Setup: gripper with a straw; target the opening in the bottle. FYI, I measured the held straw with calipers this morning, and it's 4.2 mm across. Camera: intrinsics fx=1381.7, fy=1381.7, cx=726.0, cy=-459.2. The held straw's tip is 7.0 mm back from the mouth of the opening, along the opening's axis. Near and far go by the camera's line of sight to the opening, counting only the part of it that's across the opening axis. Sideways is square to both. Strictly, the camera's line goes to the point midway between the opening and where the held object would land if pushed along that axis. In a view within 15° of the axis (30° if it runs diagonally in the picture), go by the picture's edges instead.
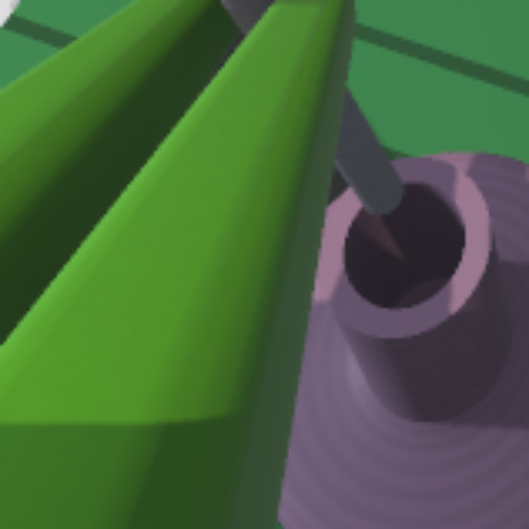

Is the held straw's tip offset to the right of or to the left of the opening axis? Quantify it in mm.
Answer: left, 0.4 mm
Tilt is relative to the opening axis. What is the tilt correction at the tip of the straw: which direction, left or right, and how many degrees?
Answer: Left, 3.5°
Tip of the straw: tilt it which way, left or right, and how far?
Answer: 3.5° to the left
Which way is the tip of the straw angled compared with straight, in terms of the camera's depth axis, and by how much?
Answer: Away from the camera, 6.2°
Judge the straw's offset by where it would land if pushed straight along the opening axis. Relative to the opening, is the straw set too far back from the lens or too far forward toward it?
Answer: Too far back from the lens, 3.0 mm.
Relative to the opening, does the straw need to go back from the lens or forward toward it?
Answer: Forward toward the lens, 3.0 mm.
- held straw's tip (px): [382, 192]
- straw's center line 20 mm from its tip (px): [346, 136]
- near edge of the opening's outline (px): [425, 301]
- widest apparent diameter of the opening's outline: 134 px
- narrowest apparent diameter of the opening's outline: 114 px
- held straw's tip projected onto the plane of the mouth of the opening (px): [391, 218]
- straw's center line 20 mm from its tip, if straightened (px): [352, 108]
